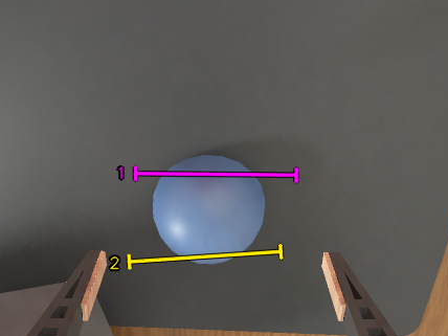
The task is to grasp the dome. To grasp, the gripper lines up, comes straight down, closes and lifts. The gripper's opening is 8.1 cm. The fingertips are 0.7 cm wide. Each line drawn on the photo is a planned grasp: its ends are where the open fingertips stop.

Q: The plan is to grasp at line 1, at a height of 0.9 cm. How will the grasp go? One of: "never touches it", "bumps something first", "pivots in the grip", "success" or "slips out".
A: slips out
